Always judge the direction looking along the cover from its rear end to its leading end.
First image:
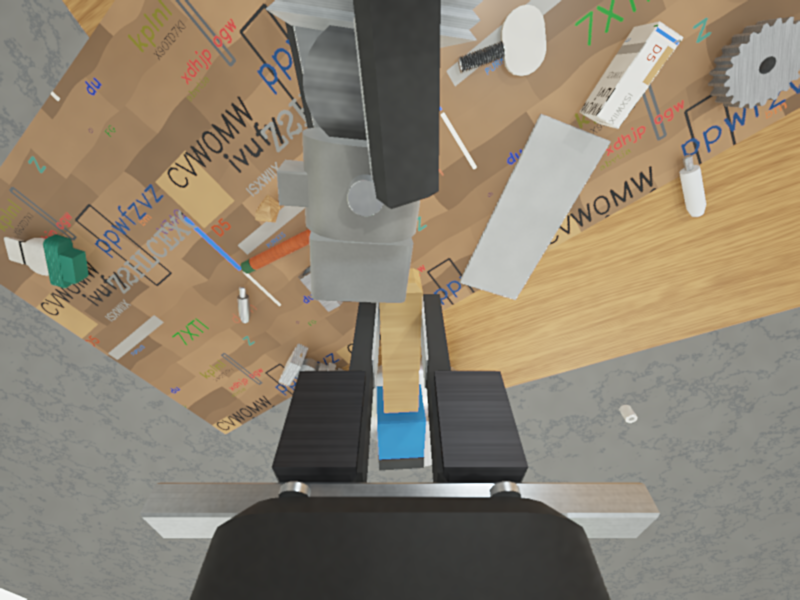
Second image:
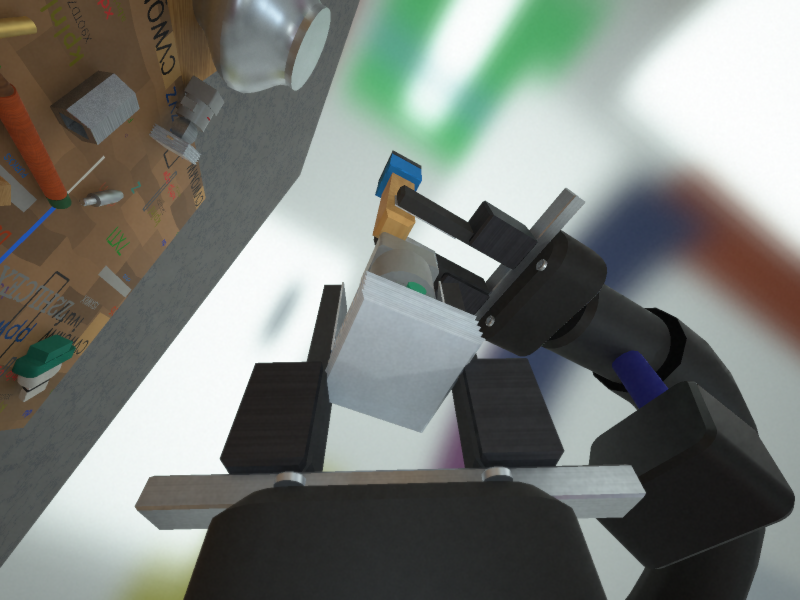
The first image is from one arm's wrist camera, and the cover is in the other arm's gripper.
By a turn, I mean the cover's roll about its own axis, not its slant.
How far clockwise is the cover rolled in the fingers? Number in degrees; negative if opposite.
+25
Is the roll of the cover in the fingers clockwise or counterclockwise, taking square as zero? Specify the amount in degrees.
clockwise, 25°
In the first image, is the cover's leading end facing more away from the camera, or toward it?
away
